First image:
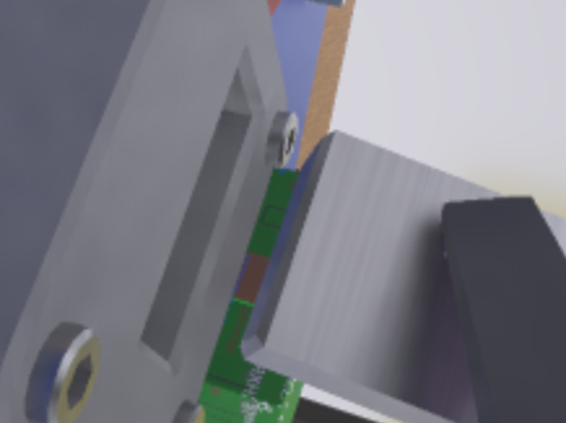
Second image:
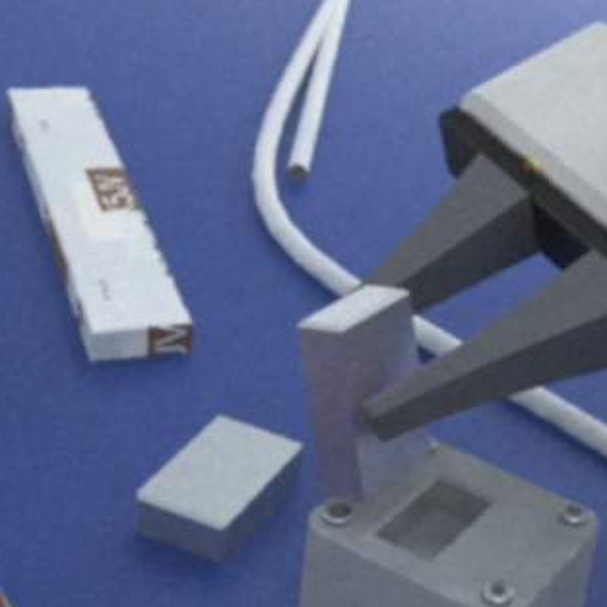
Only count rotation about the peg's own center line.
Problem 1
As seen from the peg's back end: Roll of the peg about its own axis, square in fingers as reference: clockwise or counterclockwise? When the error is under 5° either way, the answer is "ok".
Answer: Counterclockwise
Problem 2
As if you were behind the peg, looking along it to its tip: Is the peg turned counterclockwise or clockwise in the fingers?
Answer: Counterclockwise
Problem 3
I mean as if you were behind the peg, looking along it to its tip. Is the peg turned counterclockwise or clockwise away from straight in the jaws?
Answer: Counterclockwise
